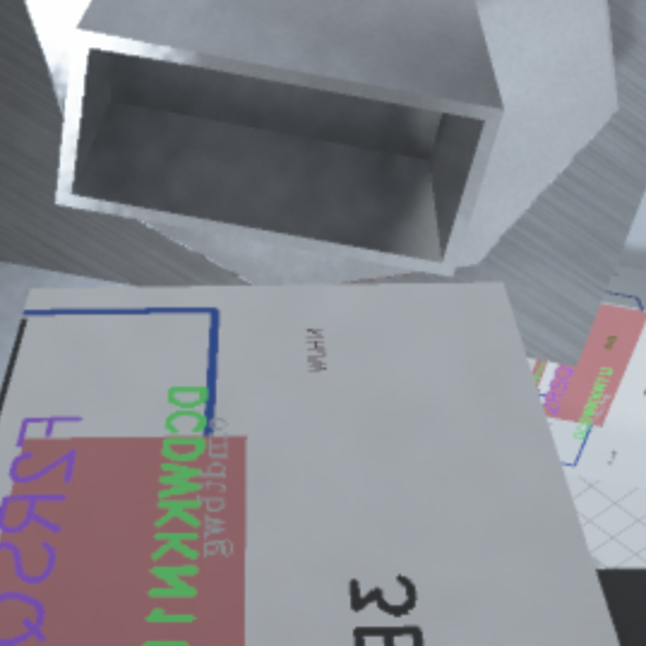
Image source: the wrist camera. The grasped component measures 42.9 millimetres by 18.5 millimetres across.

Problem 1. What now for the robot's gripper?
Tilt the grasped component's rear end 4 deg to the left, pivoting on its leading end. Turn it 11 deg clockwise, as seen from its rear end. Move the grasped component 1.8 mm to the left and 7.6 mm nearer to the camera. Then slide it straight in.
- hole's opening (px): (271, 158)
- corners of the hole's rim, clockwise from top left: (87, 46), (485, 120), (442, 263), (71, 194)
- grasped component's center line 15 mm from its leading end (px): (269, 486)
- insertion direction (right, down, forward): [0.07, -0.44, 0.90]
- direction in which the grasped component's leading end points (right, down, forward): [-0.01, -0.45, 0.89]
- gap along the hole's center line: 24.5 mm
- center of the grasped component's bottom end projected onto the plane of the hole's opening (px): (281, 217)
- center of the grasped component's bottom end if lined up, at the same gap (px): (255, 295)
